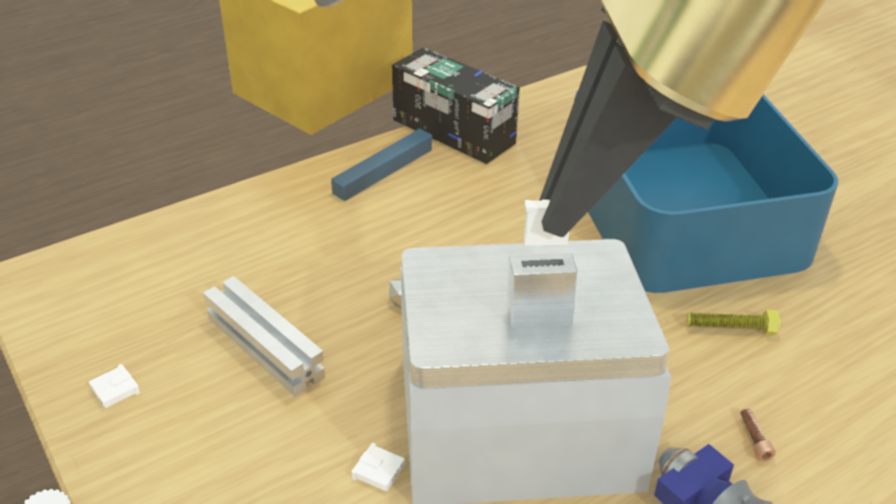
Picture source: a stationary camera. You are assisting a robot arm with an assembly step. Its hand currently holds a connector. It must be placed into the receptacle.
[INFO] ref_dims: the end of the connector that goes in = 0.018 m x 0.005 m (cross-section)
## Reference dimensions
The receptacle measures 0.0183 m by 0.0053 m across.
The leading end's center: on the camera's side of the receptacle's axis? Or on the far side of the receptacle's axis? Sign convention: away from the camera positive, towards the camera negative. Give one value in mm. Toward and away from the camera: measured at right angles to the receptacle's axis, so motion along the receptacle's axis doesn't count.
-2.0
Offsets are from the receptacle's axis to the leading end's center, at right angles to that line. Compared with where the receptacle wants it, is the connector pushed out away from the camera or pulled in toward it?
Pulled in
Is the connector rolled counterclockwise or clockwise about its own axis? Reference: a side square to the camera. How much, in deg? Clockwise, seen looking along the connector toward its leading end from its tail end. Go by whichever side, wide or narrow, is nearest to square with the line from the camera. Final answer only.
counterclockwise, 10°
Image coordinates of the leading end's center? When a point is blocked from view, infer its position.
(545, 242)
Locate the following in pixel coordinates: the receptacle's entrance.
(542, 263)
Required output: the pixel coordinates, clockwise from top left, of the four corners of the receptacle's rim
(520, 260), (562, 258), (565, 265), (522, 267)
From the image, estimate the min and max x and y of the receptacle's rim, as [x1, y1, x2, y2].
[520, 258, 565, 267]
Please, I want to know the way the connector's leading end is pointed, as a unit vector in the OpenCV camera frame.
[-0.04, 0.84, 0.54]
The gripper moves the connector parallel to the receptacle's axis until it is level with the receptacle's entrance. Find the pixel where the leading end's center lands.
(544, 265)
